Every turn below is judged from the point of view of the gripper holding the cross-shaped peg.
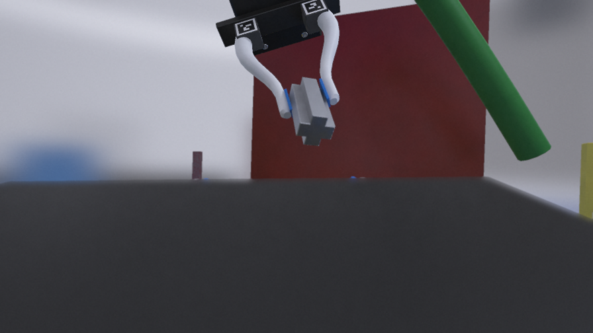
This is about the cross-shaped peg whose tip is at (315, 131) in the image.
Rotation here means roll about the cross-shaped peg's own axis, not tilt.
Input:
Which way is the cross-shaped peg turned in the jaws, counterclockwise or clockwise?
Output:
counterclockwise
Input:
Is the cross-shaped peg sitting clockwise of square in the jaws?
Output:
no
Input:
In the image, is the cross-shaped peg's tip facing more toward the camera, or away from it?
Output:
toward
